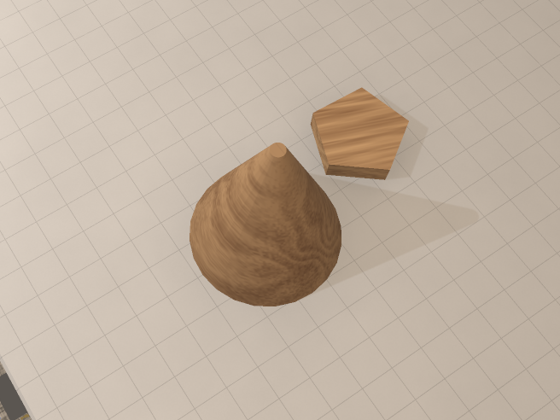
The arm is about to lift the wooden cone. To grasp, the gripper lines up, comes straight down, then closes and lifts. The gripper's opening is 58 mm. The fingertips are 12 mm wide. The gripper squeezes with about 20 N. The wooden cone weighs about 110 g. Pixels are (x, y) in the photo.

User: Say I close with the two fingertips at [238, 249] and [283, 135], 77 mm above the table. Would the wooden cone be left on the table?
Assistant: No
